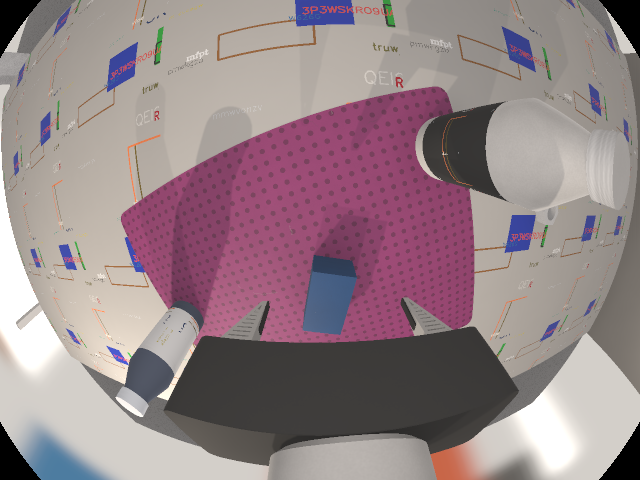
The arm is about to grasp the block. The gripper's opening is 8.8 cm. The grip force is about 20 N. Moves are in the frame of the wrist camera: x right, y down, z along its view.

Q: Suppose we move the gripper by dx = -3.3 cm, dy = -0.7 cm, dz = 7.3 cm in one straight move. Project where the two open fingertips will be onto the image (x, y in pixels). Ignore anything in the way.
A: [252, 275] and [342, 275]

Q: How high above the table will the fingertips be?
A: 0.3 cm

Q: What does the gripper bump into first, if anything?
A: The block

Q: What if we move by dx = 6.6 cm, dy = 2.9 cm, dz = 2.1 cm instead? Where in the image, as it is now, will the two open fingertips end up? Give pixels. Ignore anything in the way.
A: [362, 331] and [459, 320]

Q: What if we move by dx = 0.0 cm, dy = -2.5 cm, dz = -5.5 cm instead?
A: [239, 280] and [444, 275]

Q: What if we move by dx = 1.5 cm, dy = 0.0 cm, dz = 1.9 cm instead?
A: [294, 297] and [410, 293]

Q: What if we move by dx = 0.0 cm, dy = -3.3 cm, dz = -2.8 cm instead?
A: [256, 258] and [420, 255]

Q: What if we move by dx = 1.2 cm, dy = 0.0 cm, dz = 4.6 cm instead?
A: [295, 289] and [396, 286]

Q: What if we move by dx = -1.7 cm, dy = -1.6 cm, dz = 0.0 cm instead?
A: [244, 279] and [377, 277]

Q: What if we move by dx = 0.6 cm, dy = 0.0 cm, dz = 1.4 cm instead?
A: [281, 299] and [402, 295]

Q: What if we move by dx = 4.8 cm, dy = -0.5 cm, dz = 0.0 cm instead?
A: [342, 298] and [459, 289]
